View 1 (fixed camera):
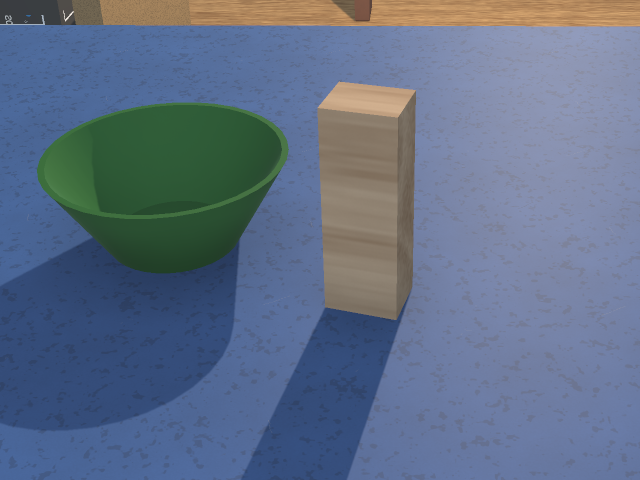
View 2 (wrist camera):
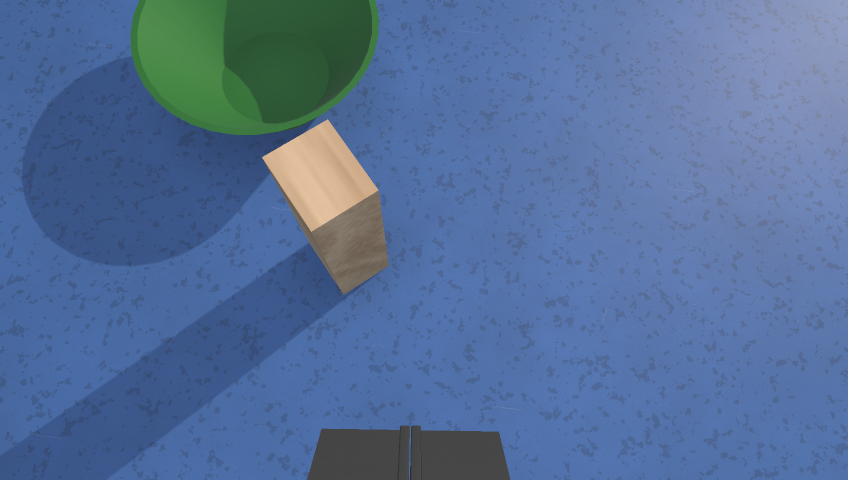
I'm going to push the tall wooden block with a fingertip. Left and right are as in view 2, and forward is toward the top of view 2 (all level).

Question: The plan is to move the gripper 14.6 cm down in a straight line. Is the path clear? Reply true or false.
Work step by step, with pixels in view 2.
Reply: Path of the gripper's tip: (410, 451) to (410, 436)
Height above the table: 18.8 cm to 4.2 cm
Nothing is in the way.
Answer: true
